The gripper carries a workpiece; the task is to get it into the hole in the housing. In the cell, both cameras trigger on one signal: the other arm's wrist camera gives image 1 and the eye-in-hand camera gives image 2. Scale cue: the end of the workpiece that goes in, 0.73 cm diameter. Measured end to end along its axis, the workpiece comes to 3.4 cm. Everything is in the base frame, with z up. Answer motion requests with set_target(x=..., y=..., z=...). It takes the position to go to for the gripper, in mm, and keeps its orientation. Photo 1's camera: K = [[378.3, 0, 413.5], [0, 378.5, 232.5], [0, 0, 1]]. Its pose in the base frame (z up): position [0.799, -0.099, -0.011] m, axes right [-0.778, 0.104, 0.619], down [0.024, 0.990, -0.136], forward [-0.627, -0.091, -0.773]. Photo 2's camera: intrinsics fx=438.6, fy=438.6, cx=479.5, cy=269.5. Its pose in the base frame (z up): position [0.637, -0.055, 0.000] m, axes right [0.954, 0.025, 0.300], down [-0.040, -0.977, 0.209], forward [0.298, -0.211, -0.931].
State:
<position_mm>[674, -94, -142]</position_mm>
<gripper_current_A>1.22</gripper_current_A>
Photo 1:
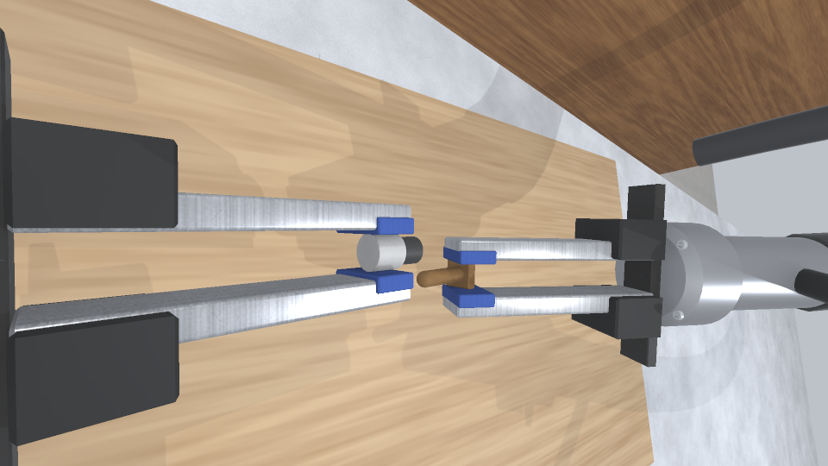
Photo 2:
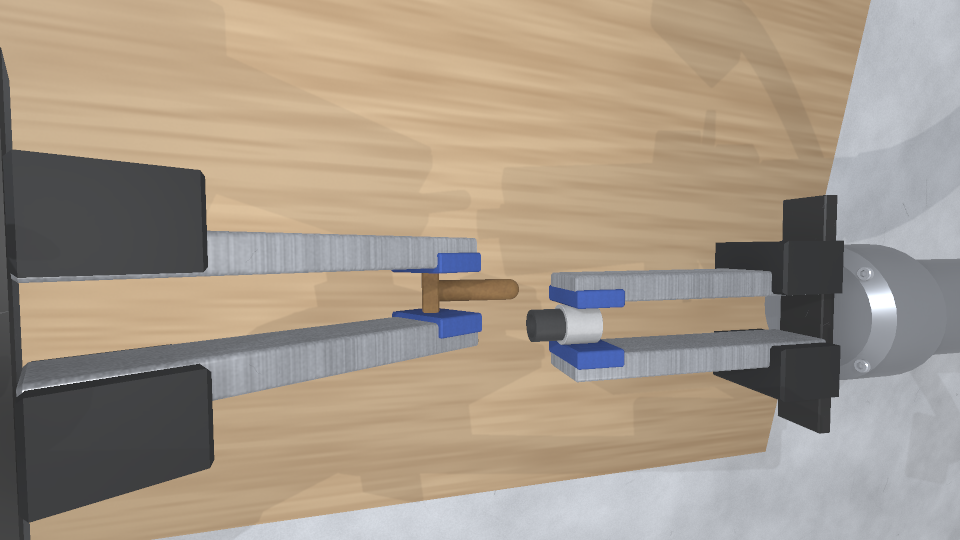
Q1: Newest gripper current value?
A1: 1.22 A
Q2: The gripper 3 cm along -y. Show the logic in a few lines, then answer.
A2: Now at [674, -94, -142]
Move by [0, -30, 0]
x: 674 + 0 = 674
y: -94 - 30 = -124
z: -142 + 0 = -142
=> set_target(x=674, y=-124, z=-142)
